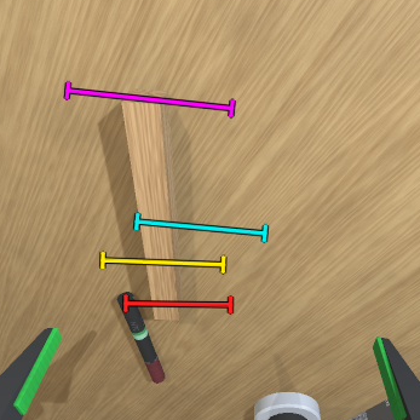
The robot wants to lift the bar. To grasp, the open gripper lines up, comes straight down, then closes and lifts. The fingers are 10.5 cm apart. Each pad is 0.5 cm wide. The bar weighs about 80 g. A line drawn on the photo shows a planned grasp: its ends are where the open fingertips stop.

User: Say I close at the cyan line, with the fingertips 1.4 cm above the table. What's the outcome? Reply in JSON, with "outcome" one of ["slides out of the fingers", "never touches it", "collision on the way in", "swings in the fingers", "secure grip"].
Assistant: {"outcome": "secure grip"}
